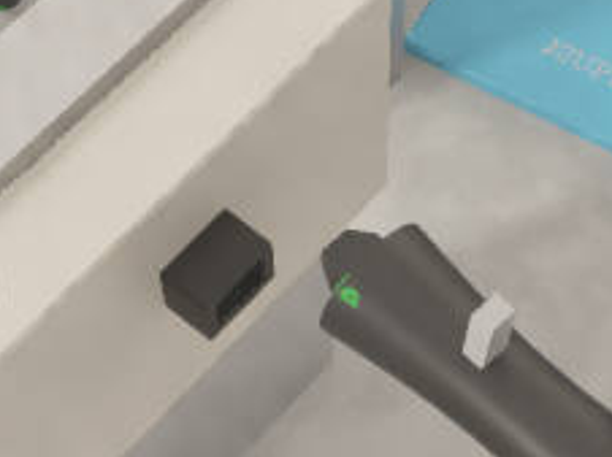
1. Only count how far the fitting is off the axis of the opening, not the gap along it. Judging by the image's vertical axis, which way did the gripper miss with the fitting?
Up
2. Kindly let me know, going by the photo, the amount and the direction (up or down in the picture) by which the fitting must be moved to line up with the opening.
Down, 9.0 mm
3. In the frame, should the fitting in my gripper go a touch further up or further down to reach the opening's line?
down
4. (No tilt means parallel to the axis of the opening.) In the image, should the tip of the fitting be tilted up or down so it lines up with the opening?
down
